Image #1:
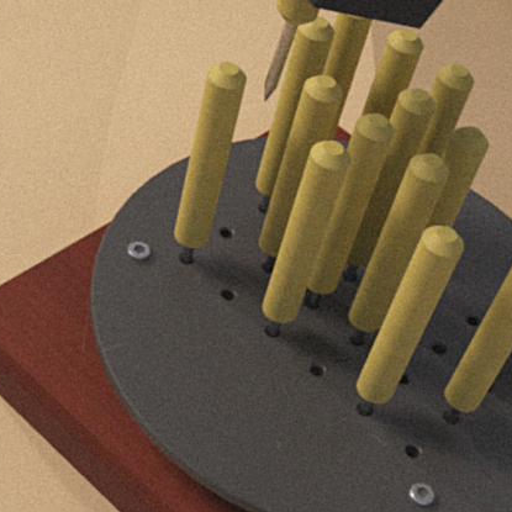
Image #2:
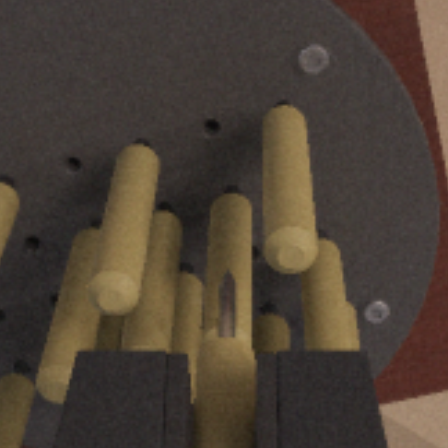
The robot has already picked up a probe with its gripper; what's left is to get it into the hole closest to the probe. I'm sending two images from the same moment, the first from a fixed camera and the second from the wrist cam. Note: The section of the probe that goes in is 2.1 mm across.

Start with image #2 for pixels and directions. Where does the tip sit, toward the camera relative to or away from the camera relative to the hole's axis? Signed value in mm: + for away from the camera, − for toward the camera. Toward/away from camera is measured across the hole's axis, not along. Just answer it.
-0.7
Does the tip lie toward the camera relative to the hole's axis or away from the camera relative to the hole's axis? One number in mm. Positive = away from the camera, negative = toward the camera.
-0.7
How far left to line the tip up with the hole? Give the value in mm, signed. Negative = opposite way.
3.4
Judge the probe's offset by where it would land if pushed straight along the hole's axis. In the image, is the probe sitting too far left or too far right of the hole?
Right
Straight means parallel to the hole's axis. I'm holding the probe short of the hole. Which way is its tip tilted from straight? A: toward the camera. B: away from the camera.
A
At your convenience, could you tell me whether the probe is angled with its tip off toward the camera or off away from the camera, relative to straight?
Toward
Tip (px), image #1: (265, 100)
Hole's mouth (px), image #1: (228, 294)
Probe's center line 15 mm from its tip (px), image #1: (292, 21)
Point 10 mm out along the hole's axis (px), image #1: (238, 258)
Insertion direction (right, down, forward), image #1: [-0.19, 0.61, 0.77]
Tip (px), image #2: (228, 270)
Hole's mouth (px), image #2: (211, 128)
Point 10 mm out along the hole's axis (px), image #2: (209, 156)
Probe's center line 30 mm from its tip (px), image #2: (223, 441)
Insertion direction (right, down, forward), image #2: [0.00, -0.60, 0.80]
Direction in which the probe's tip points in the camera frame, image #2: [0.00, -0.67, 0.74]
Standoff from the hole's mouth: 43.7 mm
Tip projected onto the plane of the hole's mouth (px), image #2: (233, 126)
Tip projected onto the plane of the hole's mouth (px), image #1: (217, 282)
